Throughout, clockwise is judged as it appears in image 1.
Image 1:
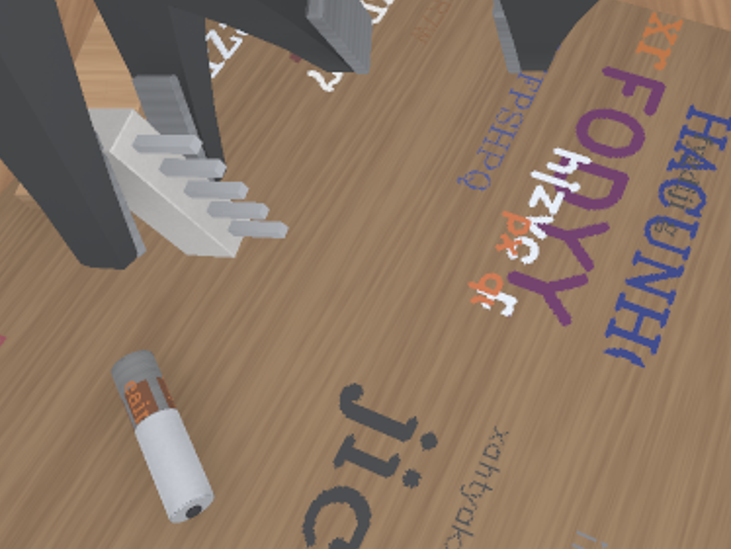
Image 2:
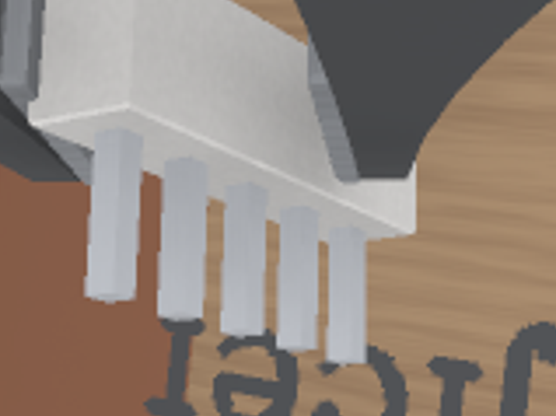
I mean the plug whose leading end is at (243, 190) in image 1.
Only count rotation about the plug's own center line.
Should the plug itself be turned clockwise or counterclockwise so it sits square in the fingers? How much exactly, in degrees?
27 degrees clockwise
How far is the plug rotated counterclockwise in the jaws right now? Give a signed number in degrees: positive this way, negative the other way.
27
